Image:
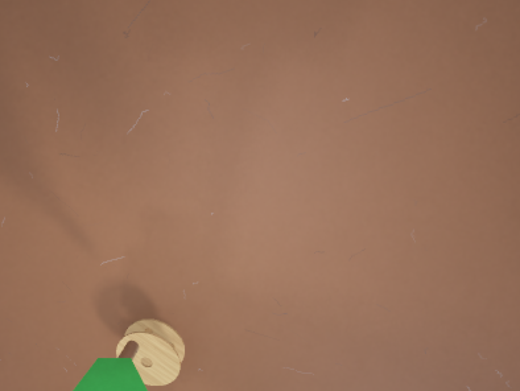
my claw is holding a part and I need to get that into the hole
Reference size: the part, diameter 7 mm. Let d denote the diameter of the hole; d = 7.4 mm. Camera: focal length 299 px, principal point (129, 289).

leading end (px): (133, 345)
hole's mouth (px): (146, 362)
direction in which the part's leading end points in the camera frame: [0.39, -0.49, 0.78]
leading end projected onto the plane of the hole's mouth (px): (140, 332)
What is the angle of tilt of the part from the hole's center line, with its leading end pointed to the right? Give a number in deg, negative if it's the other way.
2
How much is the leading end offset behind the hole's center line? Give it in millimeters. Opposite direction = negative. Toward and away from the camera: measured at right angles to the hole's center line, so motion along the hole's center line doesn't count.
-17.9
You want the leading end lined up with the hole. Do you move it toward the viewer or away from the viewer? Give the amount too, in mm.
17.9 mm away
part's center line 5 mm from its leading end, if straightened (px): (129, 351)
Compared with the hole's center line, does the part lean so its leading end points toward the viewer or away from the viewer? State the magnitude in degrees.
Can't tell exactly from this view: somewhere between 26 degrees toward and 2 degrees away. I'd look again from closer, or from another side.
